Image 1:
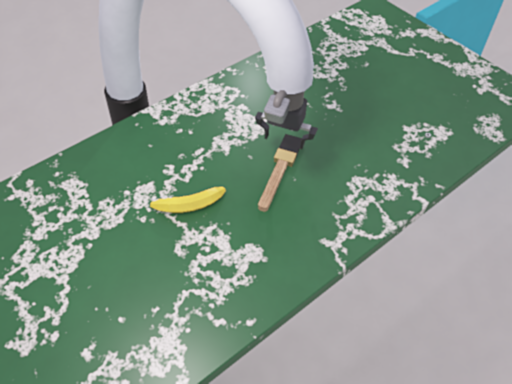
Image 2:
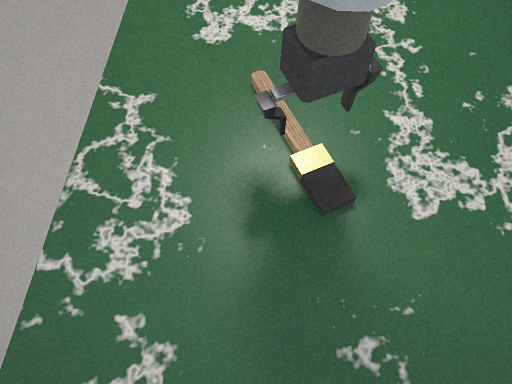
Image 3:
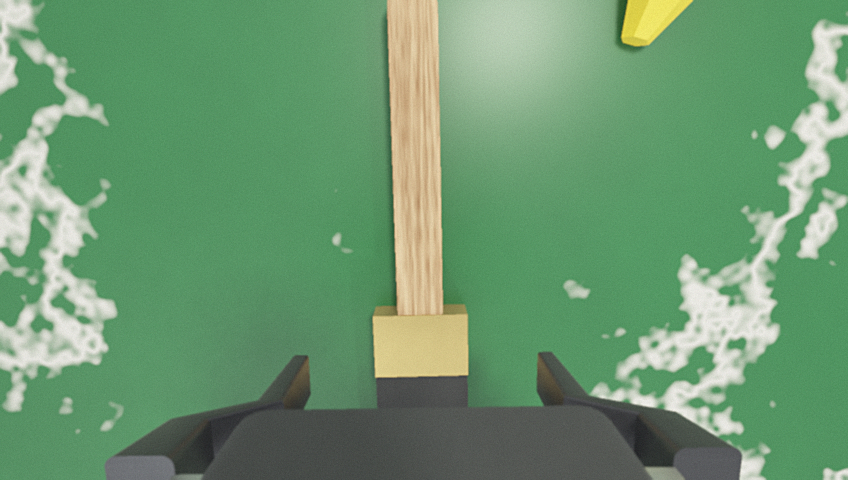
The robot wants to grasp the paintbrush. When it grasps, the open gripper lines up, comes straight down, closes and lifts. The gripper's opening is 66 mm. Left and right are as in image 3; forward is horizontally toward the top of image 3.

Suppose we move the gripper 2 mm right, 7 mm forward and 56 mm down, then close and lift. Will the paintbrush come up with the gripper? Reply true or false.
true
